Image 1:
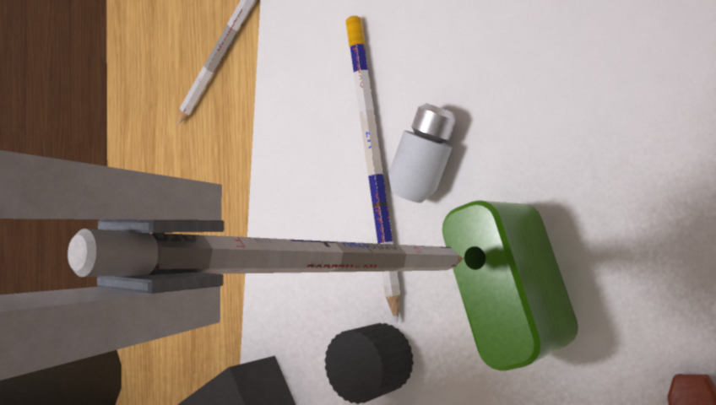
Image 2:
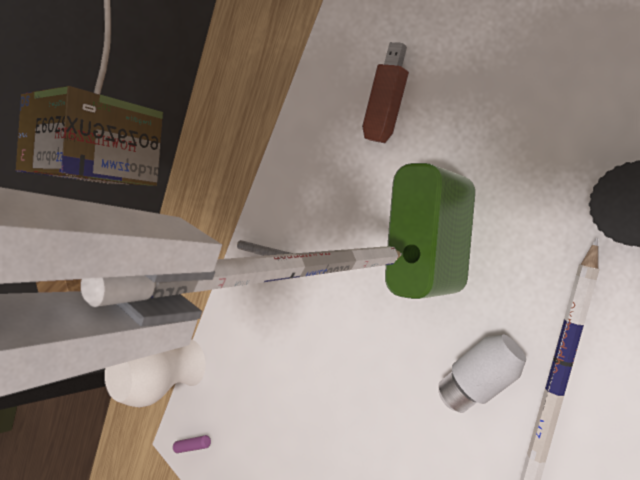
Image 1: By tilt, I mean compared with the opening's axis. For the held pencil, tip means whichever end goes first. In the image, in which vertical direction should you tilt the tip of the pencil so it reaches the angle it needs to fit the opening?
Up
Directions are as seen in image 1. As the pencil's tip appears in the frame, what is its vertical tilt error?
Tip tilted down
